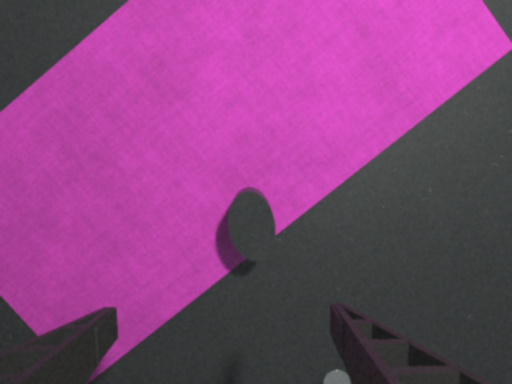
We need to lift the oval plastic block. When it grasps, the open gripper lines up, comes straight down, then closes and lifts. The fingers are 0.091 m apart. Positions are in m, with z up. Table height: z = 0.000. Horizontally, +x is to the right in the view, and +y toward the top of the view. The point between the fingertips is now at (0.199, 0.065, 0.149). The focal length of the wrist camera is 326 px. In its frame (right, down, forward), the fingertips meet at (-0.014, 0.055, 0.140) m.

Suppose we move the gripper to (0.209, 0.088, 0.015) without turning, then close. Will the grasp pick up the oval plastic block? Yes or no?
Yes

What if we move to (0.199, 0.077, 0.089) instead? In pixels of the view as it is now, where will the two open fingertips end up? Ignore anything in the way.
(158, 254) and (307, 251)

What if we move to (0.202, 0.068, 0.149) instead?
(125, 315) and (338, 311)

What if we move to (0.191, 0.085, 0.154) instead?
(92, 280) and (314, 276)

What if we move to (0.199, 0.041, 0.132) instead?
(134, 351) and (320, 347)

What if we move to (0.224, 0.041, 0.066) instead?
(207, 295) and (338, 292)

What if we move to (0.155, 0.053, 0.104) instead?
(74, 302) and (234, 299)

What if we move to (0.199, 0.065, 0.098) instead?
(154, 279) and (309, 276)

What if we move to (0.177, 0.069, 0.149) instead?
(67, 313) and (280, 309)
